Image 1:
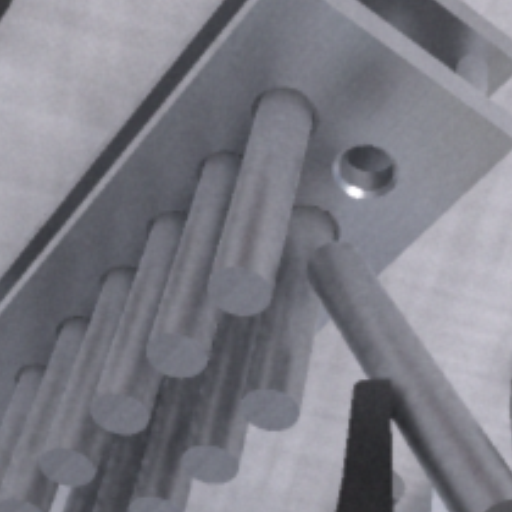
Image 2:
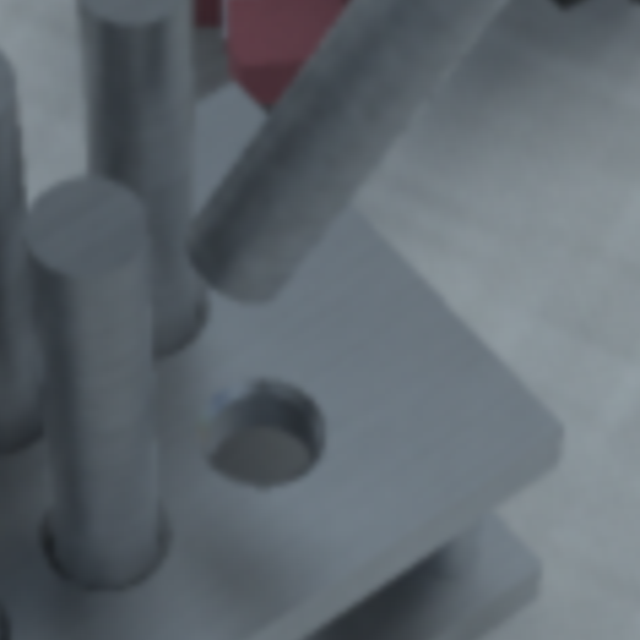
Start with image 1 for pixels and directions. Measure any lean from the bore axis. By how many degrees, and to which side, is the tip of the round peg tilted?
22° to the left
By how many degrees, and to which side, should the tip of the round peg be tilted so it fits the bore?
22° to the right
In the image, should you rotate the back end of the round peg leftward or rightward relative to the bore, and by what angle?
Leftward, 22°
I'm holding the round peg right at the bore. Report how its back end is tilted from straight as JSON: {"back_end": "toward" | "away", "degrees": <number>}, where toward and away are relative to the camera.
{"back_end": "toward", "degrees": 16}
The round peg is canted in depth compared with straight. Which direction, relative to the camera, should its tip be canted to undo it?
Toward the camera
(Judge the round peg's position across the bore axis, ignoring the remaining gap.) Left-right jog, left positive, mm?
-2.0 mm
